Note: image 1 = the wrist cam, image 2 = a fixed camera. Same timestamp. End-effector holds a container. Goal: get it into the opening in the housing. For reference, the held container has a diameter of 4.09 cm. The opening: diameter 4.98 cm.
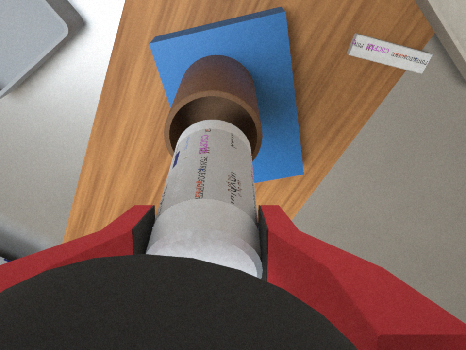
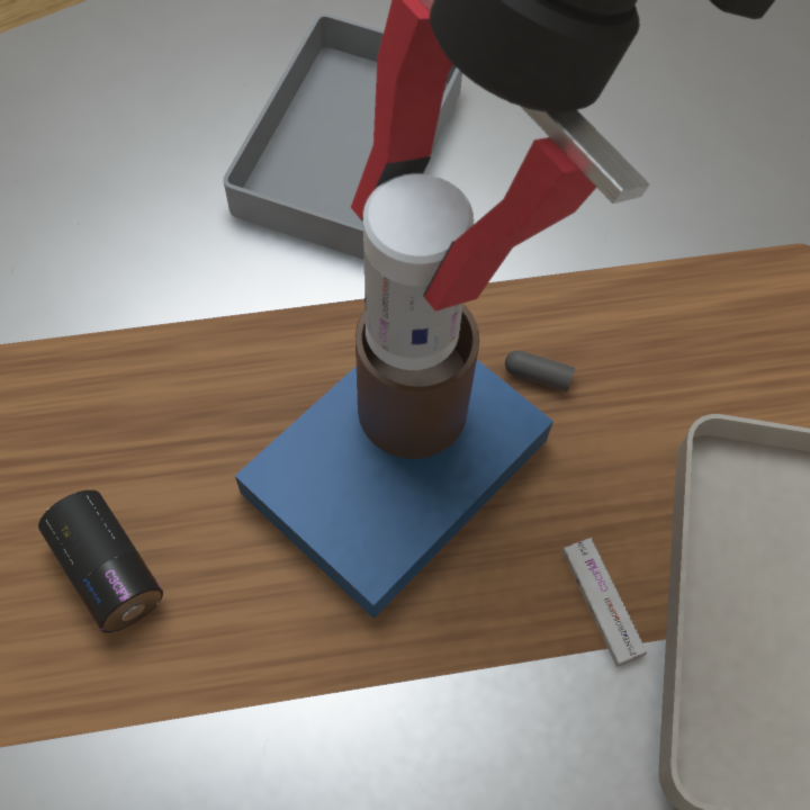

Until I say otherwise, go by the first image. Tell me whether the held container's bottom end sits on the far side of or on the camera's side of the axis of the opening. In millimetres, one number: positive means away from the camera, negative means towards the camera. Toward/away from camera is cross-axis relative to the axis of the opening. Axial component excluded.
+3.6
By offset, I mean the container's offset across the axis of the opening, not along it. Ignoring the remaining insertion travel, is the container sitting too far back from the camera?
Yes.
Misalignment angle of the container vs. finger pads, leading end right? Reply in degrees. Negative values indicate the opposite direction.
+0.2
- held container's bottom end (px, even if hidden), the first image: (213, 152)
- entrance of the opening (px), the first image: (213, 138)
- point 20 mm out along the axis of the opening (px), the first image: (211, 156)
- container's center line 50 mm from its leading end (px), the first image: (208, 211)
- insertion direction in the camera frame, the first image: [0.00, -0.56, 0.83]
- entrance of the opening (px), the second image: (417, 337)
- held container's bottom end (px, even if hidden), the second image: (412, 331)
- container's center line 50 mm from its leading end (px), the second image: (415, 266)
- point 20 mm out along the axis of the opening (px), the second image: (419, 313)
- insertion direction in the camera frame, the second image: [-0.02, 0.45, 0.89]
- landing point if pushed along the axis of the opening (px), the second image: (411, 342)
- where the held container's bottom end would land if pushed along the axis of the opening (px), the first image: (214, 144)
